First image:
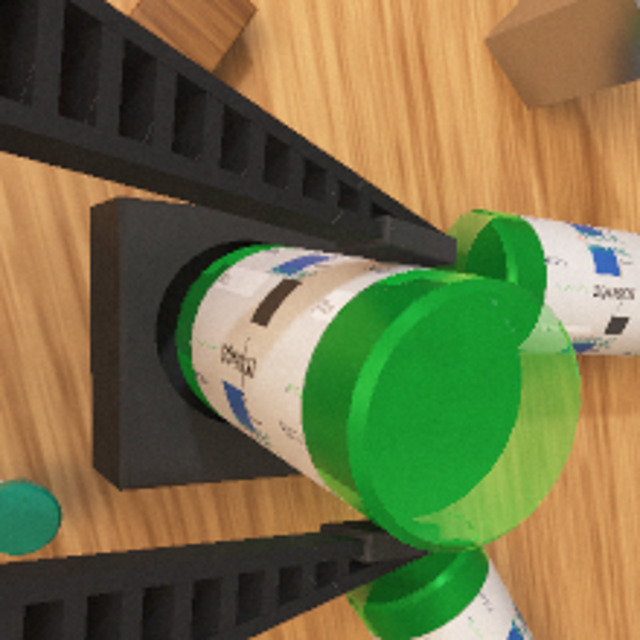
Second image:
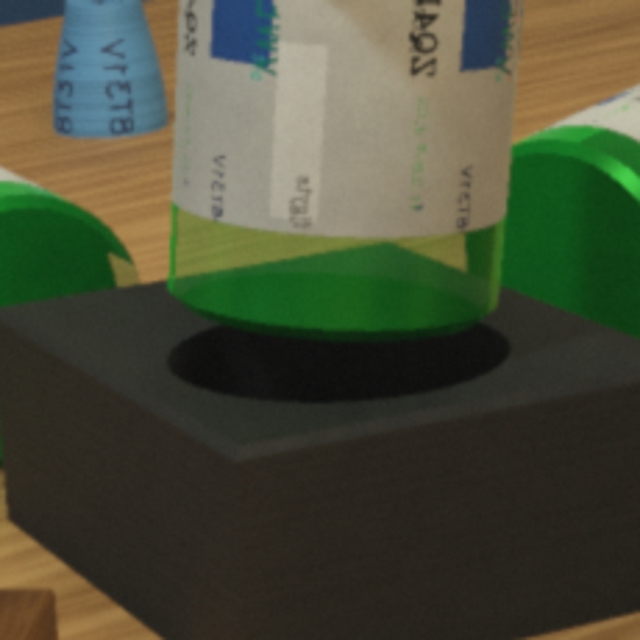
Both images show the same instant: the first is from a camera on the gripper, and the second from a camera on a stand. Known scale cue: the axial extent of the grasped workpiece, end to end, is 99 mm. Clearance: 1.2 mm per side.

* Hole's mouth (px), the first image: (252, 334)
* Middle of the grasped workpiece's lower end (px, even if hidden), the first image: (266, 336)
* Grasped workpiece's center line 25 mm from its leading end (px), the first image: (304, 351)
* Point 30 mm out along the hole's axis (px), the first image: (297, 340)
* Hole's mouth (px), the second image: (337, 352)
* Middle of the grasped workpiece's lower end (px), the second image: (331, 304)
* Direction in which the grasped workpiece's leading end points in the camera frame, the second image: [-0.03, 0.94, 0.35]
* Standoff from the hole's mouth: 7 mm
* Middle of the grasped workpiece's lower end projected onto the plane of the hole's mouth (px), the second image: (333, 349)
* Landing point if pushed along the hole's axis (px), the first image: (257, 334)

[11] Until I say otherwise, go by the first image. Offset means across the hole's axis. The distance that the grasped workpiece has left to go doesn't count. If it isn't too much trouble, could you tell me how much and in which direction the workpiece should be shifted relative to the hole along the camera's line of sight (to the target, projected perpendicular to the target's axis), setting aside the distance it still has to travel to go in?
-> 2 mm toward the camera

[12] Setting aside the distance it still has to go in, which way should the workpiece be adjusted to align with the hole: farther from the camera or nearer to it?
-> Nearer

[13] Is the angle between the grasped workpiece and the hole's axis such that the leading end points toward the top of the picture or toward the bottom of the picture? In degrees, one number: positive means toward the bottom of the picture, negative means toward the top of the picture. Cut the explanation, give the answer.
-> -6

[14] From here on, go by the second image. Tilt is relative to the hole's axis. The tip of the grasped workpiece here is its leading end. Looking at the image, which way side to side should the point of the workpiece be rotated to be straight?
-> Right
